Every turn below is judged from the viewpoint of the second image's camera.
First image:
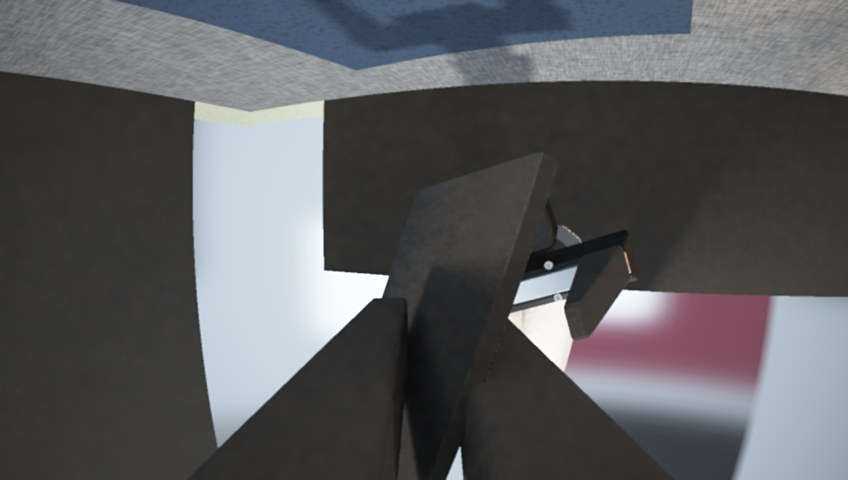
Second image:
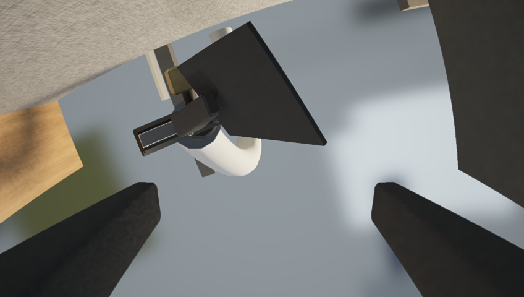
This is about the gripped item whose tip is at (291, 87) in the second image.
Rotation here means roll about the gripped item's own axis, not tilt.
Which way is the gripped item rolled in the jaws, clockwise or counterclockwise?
counterclockwise
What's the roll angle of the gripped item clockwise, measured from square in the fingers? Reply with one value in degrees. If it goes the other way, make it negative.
-18.9
